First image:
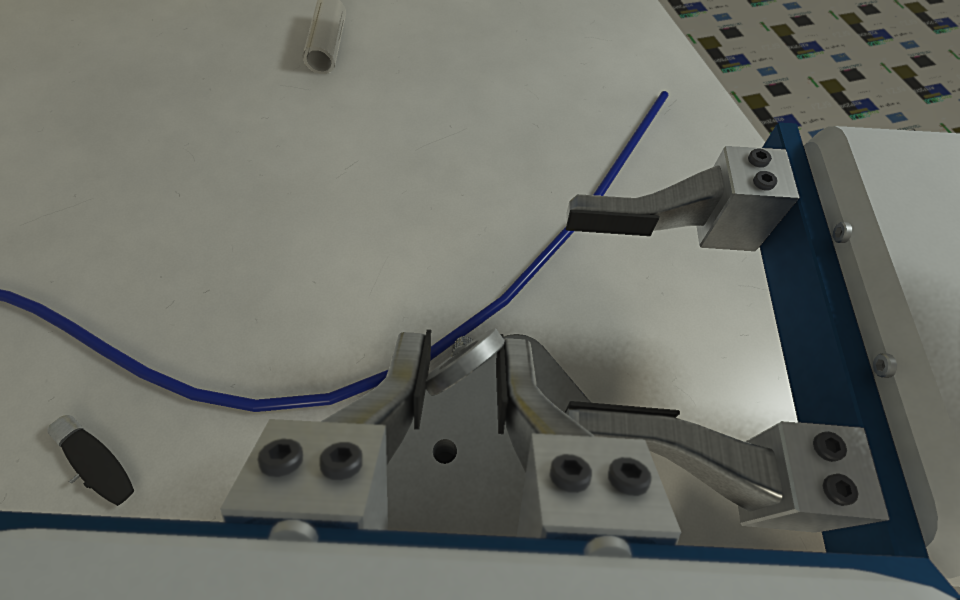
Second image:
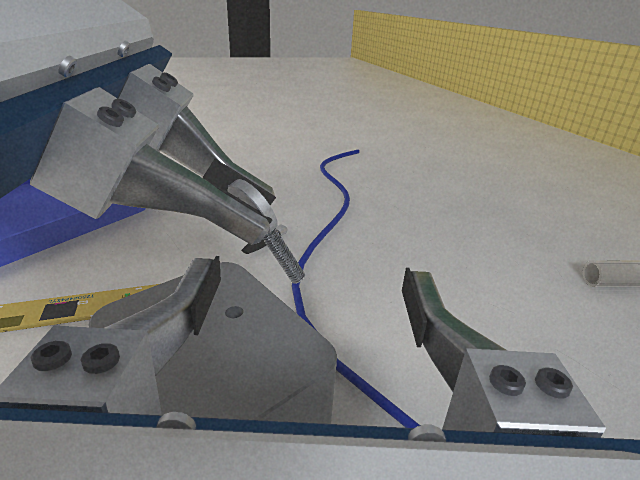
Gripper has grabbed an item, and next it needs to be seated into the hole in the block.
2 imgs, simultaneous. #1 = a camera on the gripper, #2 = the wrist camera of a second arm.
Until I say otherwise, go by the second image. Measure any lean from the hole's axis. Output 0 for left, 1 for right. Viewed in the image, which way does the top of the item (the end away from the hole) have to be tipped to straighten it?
1

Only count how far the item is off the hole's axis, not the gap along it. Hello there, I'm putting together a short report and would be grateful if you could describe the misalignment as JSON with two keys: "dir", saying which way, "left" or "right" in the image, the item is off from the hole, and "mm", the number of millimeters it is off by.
{"dir": "right", "mm": 25}

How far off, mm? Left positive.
-25 mm

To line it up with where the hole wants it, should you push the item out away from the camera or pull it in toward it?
Push out

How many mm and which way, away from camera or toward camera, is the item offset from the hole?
7 mm toward the camera.
